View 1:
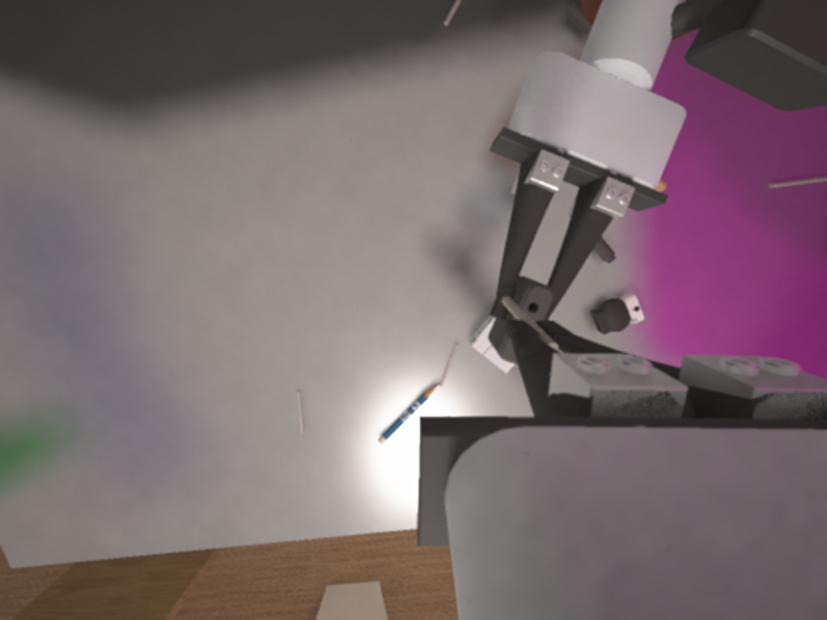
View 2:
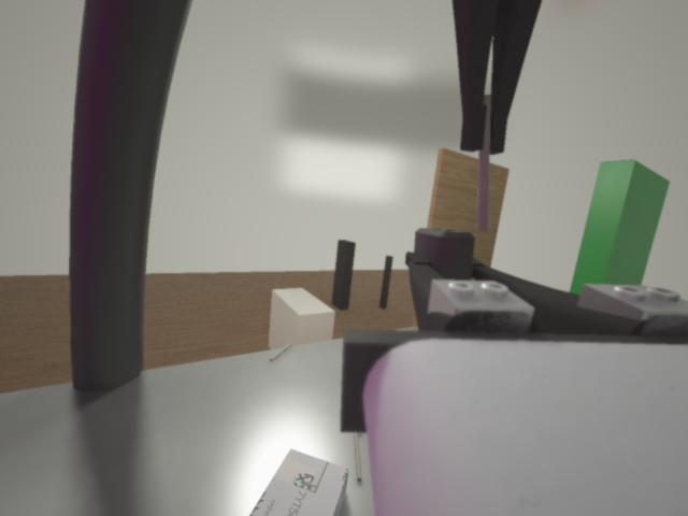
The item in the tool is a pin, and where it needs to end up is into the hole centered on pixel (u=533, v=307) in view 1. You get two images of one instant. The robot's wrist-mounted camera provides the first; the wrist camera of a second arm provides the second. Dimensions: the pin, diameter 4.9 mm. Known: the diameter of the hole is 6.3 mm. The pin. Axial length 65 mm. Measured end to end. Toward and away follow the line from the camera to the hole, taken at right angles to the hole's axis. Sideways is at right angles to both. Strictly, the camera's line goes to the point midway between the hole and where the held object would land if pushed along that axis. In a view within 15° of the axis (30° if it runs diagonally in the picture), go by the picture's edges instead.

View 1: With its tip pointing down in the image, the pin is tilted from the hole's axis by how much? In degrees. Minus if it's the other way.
-5

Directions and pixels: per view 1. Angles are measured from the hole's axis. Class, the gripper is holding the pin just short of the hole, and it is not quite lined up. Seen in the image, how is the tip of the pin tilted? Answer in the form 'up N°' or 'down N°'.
up 5°

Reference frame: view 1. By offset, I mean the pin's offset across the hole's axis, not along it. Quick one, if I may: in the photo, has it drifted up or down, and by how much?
Up, 5 mm

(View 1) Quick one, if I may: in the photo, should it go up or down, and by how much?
Down, 5 mm
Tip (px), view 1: (506, 300)
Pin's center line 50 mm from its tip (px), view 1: (538, 334)
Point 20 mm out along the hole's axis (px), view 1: (546, 316)
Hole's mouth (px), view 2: (451, 230)
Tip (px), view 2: (482, 231)
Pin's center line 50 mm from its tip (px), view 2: (484, 128)
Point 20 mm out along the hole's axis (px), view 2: (454, 189)
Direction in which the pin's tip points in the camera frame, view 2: [0.01, 1.00, 0.06]
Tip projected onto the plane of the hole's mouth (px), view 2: (482, 231)
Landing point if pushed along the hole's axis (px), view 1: (506, 300)

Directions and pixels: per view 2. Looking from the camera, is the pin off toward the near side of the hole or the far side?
Far side

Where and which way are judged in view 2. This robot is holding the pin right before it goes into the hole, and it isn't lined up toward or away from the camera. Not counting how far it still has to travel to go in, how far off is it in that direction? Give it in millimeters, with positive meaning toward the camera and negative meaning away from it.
-8 mm

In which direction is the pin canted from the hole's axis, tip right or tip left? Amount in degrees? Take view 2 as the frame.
Right, 4°

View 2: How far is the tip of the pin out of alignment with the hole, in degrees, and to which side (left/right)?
4 degrees, right
